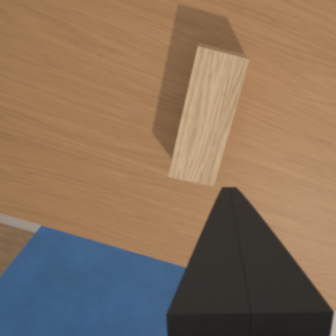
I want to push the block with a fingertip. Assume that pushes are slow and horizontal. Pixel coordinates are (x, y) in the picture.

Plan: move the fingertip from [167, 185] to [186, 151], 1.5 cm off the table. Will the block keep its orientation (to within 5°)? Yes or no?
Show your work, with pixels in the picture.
In the picture, it goes mostly up.
The center of mass is at [206, 115].
The push's line passes through the center of mass.
Pushing up, through the center of mass, slides it with almost no turn.
Answer: Yes
